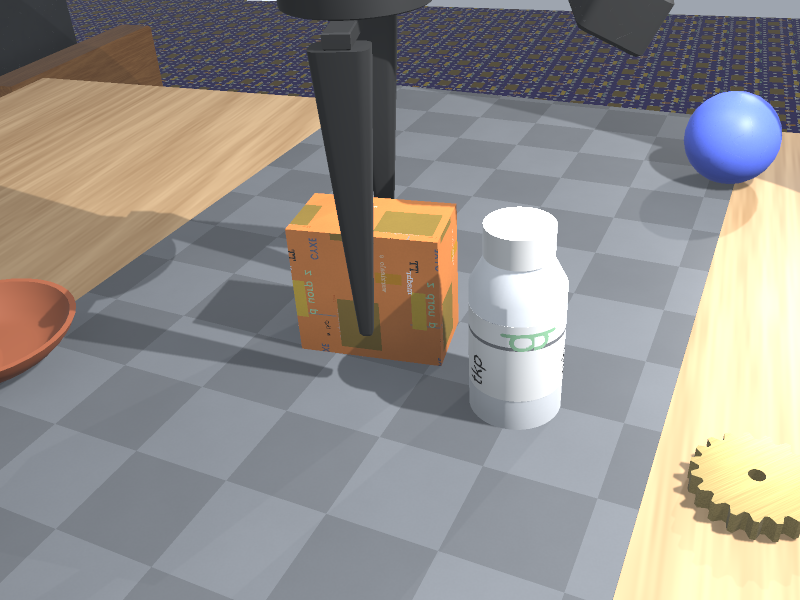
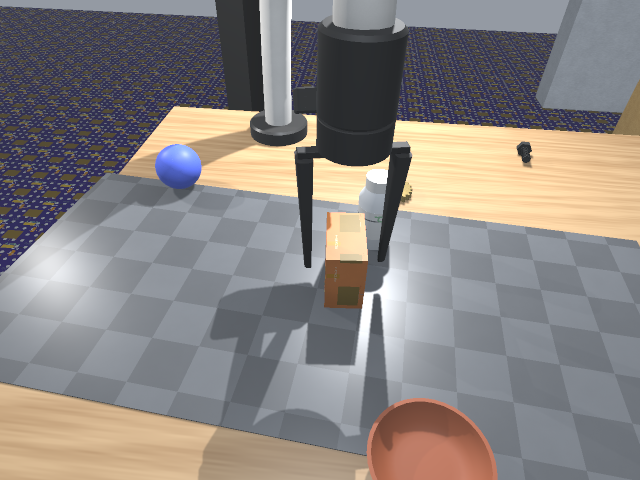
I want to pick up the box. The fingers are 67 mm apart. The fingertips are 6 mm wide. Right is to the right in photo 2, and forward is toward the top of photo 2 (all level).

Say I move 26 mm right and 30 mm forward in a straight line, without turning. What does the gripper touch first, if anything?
The box
